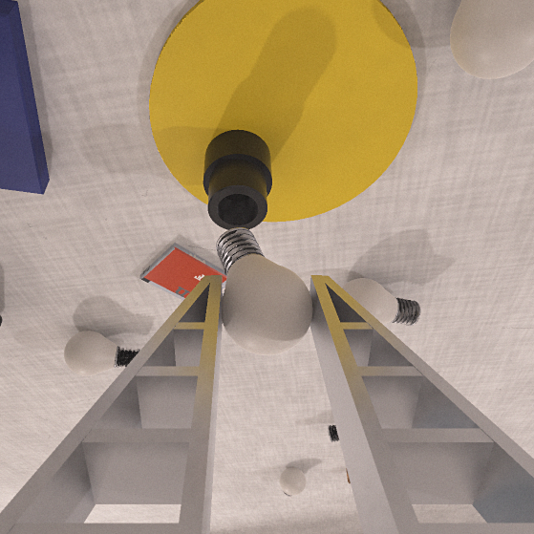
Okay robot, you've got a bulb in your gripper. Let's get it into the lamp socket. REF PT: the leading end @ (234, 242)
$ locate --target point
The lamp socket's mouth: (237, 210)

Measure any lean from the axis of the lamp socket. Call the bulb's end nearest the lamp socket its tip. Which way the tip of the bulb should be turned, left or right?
It should be turned to the right.
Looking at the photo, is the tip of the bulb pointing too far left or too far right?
It's pointing too far left.
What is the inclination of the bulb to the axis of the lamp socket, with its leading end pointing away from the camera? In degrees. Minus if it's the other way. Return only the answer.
1
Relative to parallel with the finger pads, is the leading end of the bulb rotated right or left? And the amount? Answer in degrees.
19 degrees left
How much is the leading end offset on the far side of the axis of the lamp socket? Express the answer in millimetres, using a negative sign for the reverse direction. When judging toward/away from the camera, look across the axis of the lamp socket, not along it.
-0.4
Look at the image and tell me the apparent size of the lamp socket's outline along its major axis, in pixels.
41
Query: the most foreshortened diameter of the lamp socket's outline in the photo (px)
31
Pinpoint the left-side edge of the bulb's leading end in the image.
(215, 246)
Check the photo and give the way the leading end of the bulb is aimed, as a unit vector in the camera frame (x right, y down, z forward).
[-0.32, -0.74, 0.59]
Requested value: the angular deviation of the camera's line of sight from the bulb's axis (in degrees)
47
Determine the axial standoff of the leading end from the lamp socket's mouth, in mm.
14.3
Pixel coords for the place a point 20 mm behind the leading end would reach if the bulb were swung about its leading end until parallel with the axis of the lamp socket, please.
(233, 295)
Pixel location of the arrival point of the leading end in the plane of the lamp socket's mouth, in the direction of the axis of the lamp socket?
(234, 209)
